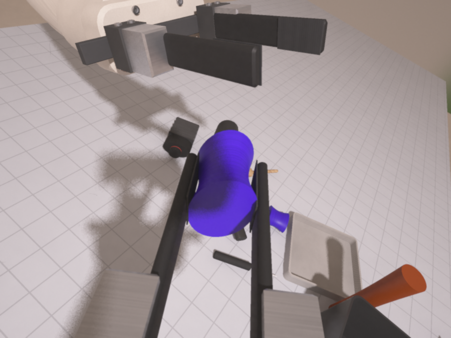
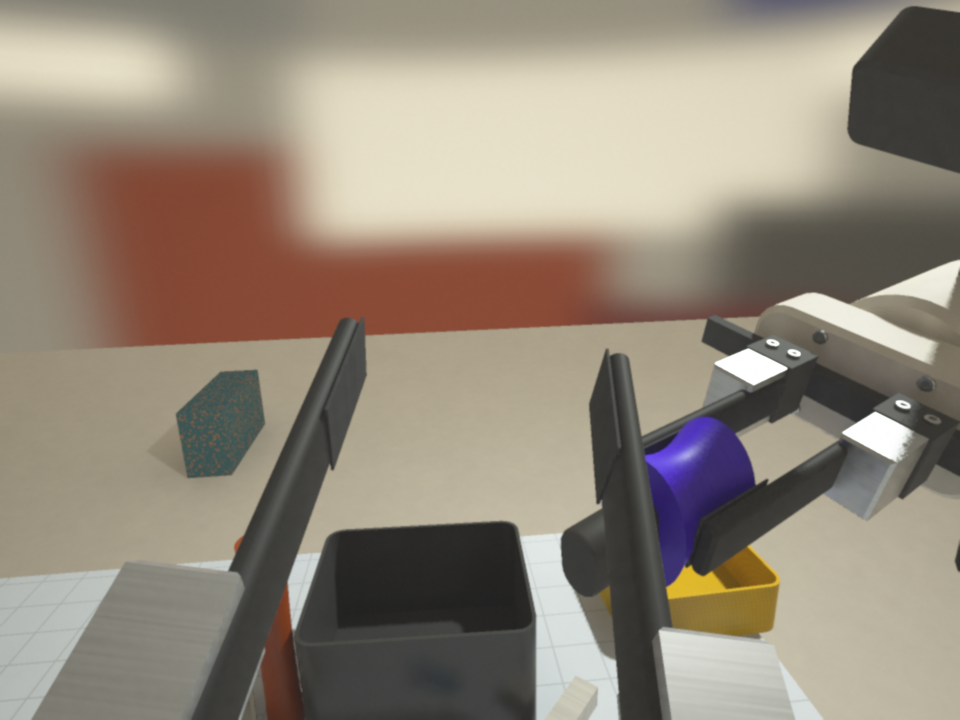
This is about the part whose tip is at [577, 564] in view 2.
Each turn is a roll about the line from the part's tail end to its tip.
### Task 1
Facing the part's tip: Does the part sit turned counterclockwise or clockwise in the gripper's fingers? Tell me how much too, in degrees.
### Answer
15° counterclockwise
